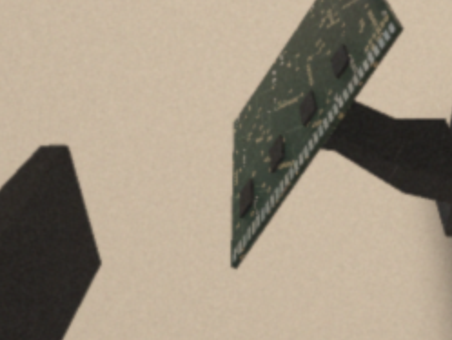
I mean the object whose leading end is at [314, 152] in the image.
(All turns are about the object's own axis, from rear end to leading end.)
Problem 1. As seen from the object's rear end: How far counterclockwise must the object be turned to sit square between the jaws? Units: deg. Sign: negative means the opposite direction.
-27
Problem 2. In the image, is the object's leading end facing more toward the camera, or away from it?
Toward
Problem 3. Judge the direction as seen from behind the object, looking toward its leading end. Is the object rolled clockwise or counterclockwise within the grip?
Counterclockwise
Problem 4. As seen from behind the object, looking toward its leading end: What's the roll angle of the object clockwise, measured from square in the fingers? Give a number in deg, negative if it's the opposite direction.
-27
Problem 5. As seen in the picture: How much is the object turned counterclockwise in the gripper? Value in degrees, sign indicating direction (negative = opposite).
-27
